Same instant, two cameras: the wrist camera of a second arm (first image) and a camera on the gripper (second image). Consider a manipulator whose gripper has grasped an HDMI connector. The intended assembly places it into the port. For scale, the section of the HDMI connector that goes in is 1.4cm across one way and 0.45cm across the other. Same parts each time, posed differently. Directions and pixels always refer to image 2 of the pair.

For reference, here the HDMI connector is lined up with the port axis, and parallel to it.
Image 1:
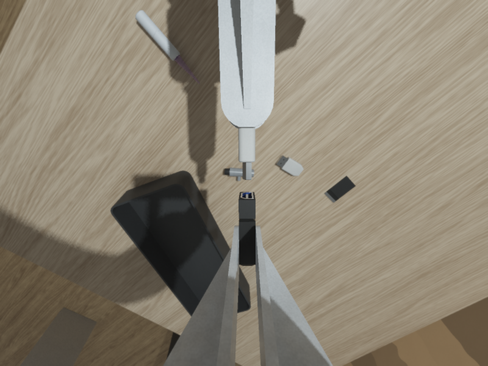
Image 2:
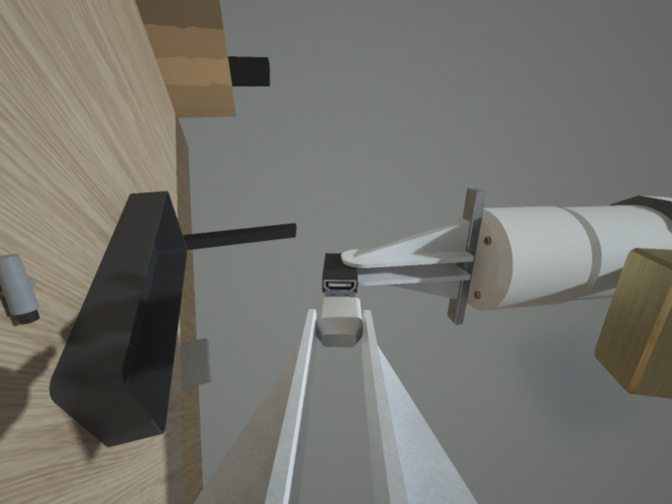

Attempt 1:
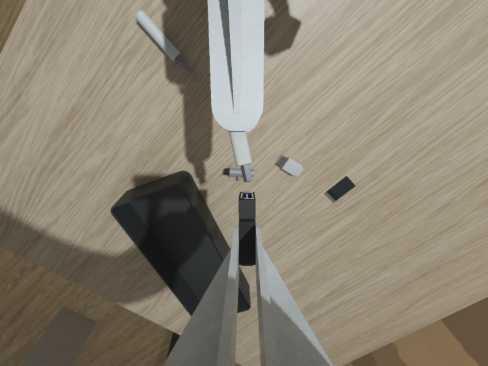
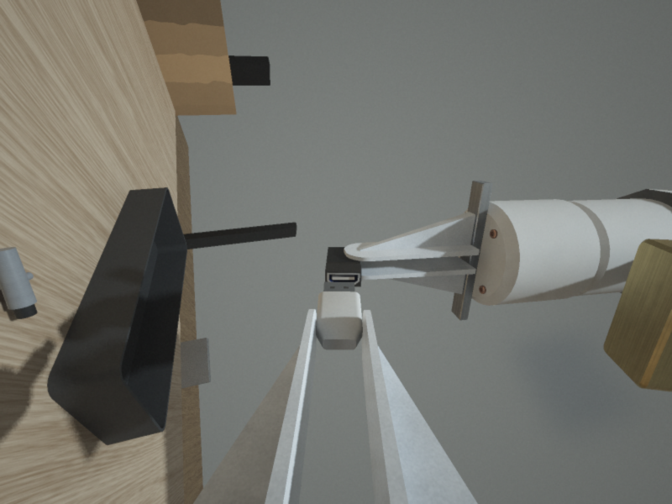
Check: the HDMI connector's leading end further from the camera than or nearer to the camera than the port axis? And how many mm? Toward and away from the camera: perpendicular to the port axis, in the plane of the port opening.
Nearer, 1 mm

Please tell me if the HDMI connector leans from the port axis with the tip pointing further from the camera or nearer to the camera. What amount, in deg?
Nearer, 12 deg

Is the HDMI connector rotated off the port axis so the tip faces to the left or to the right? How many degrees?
Left, 1 deg
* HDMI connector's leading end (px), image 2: (339, 285)
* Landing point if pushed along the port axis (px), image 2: (339, 278)
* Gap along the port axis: 8 mm

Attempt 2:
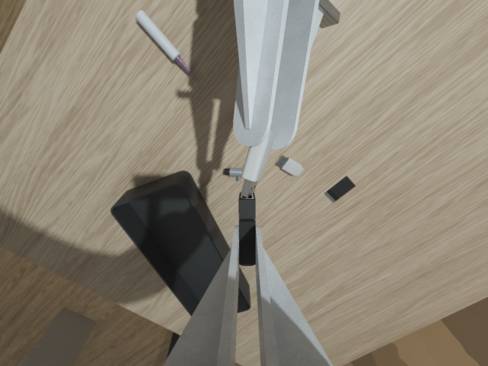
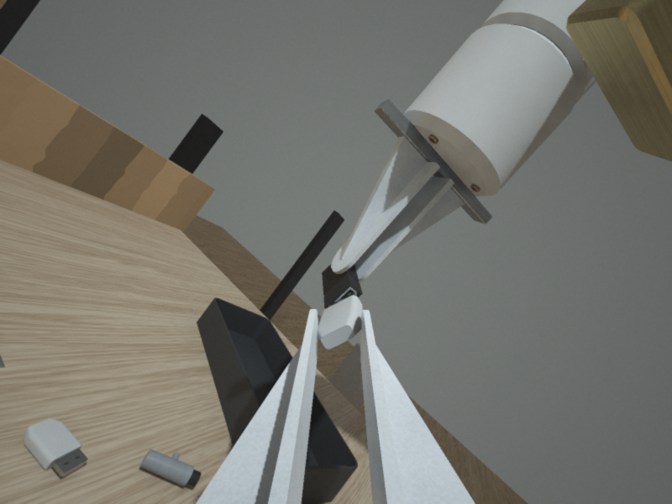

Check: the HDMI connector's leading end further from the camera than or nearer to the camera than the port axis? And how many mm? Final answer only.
0 mm

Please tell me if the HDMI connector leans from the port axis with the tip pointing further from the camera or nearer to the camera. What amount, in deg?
Further, 15 deg

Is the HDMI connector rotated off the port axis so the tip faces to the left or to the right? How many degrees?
Right, 7 deg
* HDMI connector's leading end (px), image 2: (343, 302)
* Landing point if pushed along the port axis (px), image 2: (343, 301)
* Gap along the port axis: 1 mm

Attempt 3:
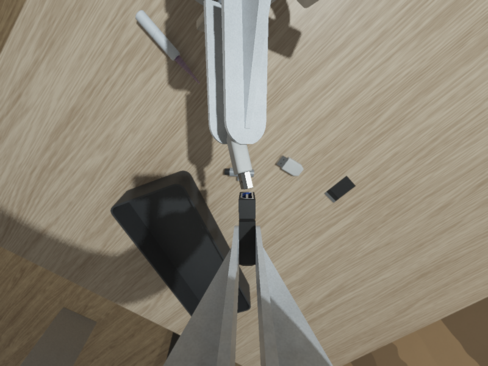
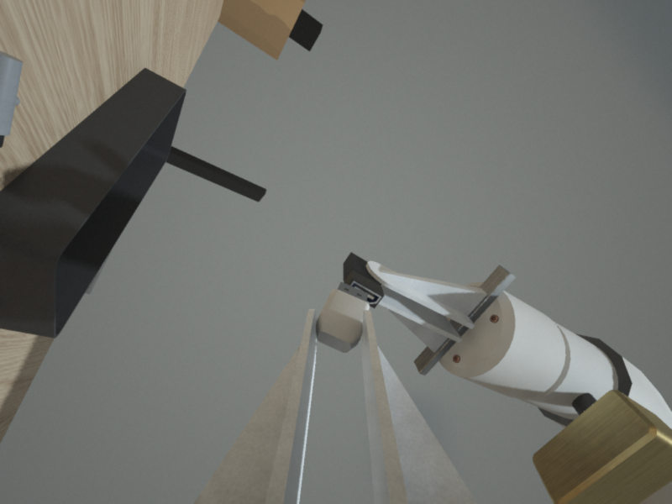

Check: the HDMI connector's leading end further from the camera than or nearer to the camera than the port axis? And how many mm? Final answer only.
Nearer, 4 mm

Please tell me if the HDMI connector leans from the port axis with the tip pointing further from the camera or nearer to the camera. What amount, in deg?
Nearer, 4 deg

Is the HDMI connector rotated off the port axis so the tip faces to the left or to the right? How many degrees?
Right, 14 deg
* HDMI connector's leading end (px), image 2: (353, 290)
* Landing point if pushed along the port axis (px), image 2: (353, 288)
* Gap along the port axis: 2 mm

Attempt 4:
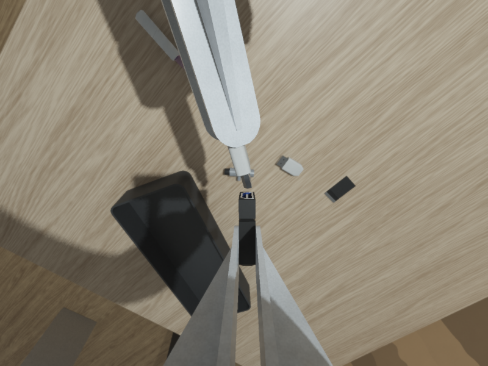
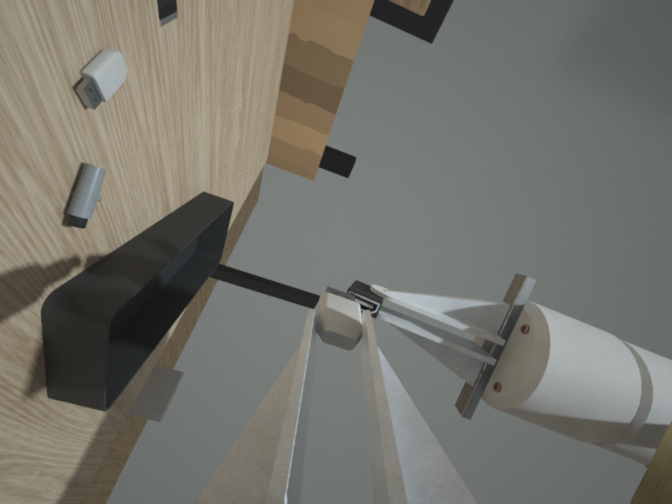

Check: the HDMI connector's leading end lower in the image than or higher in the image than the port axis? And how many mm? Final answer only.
Higher, 5 mm

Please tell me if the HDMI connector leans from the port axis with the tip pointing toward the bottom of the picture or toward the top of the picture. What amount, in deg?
Up, 19 deg

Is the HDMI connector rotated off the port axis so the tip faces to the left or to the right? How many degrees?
Left, 9 deg
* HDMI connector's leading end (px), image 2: (339, 294)
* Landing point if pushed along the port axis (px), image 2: (341, 293)
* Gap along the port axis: 4 mm

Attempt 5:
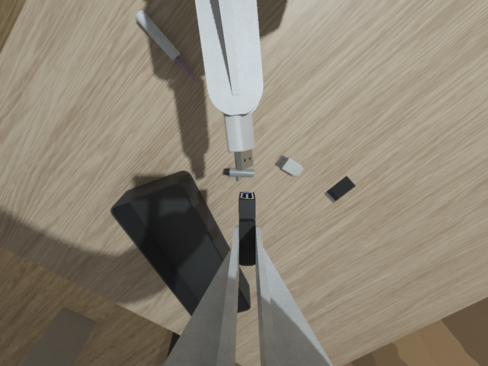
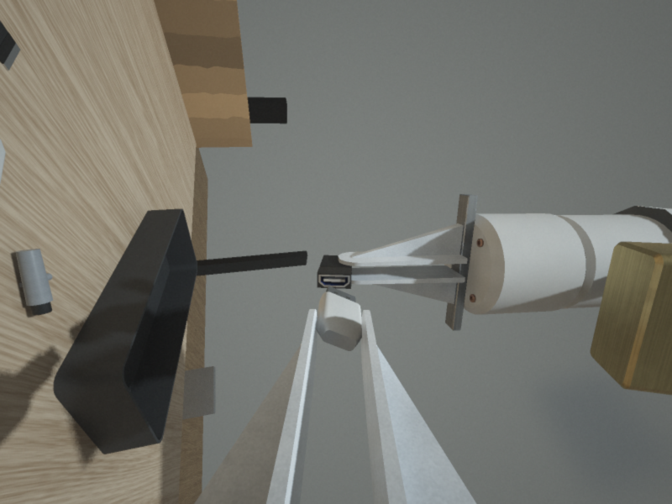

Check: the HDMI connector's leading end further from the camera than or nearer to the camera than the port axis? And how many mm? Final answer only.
Further, 1 mm

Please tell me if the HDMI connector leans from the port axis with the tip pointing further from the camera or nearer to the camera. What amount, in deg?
Nearer, 6 deg

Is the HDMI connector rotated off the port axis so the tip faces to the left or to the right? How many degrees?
Left, 3 deg
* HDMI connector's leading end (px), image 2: (340, 294)
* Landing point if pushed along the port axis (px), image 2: (341, 283)
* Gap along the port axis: 15 mm
